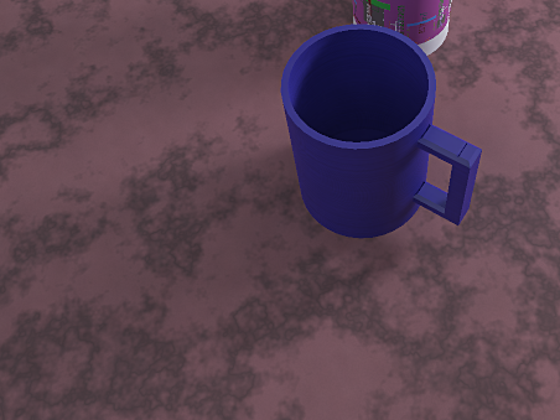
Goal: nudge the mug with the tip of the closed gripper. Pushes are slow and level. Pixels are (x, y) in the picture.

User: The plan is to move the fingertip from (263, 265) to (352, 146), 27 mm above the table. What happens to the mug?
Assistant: It slides, and turns clockwise by about 55° (seen from above).
